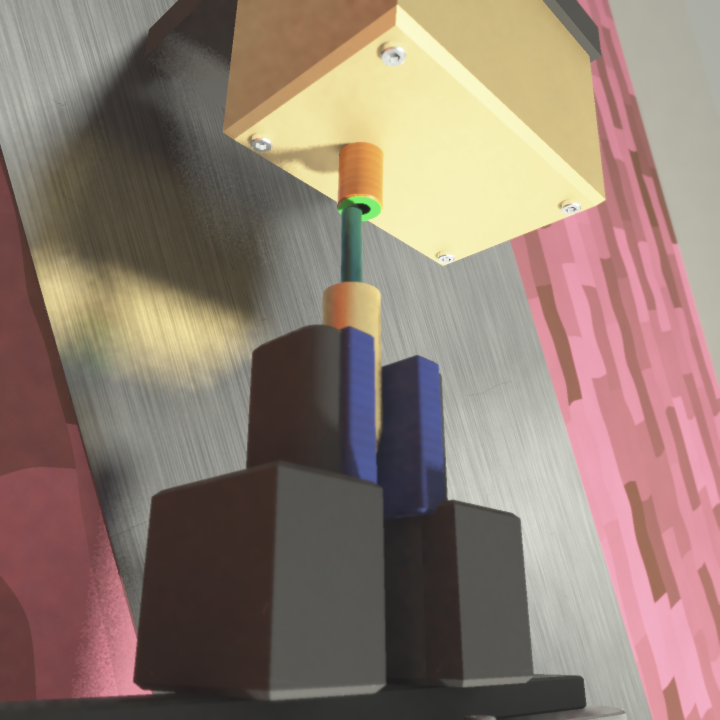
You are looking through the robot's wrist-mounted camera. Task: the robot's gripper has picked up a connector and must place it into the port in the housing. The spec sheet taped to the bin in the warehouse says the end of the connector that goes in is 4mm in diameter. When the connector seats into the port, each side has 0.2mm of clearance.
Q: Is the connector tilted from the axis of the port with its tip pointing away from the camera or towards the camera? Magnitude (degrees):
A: 0 deg

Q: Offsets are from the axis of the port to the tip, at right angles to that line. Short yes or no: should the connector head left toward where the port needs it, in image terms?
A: No

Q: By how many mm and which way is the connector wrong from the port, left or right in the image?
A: 2 mm left

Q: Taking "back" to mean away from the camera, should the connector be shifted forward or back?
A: back

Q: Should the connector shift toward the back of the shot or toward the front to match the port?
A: Toward the back
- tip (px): (351, 210)
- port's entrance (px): (359, 208)
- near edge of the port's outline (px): (360, 202)
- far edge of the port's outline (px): (359, 214)
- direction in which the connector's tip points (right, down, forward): [0.00, -0.93, 0.36]
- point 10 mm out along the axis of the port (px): (358, 254)
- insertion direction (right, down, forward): [0.03, -0.93, 0.36]
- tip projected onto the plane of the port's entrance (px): (351, 203)
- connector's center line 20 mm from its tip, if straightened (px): (348, 305)
